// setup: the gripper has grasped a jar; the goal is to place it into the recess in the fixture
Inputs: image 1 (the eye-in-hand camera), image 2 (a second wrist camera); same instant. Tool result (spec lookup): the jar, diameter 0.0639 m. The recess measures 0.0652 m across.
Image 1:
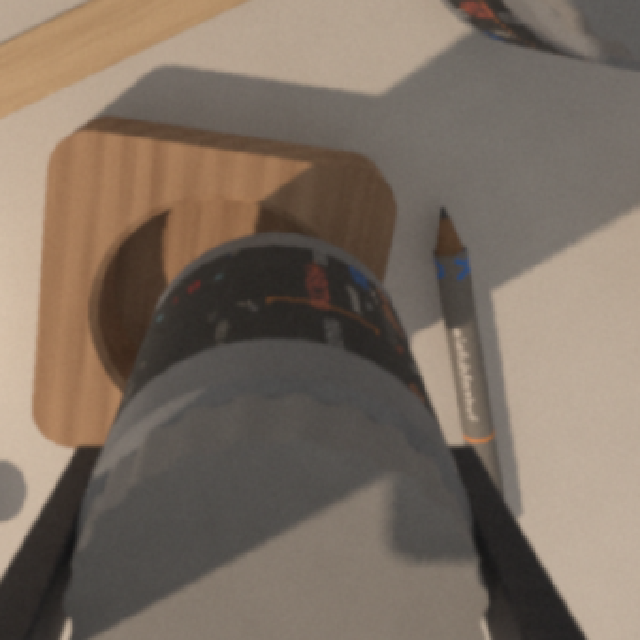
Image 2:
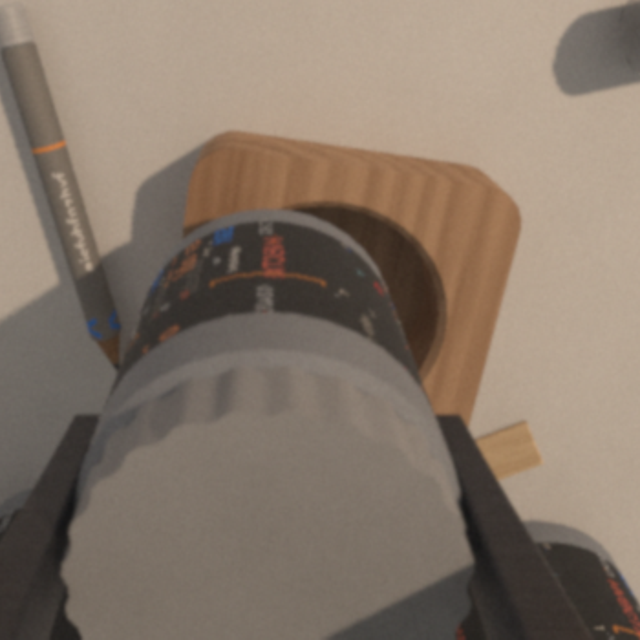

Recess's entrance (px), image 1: [220, 320]
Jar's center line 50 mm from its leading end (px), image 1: [275, 469]
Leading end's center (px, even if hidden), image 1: [275, 350]
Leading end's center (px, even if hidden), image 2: [267, 323]
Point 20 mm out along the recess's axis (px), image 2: [326, 357]
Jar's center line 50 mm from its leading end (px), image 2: [267, 438]
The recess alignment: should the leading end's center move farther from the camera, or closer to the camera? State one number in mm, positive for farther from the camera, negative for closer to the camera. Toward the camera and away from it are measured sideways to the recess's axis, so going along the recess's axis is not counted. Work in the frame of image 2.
5.2
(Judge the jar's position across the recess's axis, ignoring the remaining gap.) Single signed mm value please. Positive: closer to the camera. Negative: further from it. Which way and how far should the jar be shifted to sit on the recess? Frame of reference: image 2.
-5.2
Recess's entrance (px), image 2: [321, 321]
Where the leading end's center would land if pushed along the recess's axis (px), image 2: [267, 308]
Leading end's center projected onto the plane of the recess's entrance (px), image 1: [275, 334]
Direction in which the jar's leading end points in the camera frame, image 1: [0.00, -0.29, 0.96]
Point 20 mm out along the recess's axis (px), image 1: [214, 355]
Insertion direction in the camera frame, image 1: [0.00, -0.29, 0.96]
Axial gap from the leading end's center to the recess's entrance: 9.3 mm
